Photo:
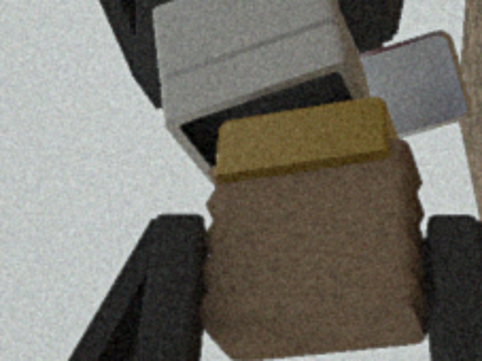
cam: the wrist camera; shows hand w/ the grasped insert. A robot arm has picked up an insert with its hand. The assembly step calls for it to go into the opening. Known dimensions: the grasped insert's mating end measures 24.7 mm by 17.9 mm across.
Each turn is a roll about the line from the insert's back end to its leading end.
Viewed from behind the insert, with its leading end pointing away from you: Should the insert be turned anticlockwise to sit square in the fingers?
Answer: no
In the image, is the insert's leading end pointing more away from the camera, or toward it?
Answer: away
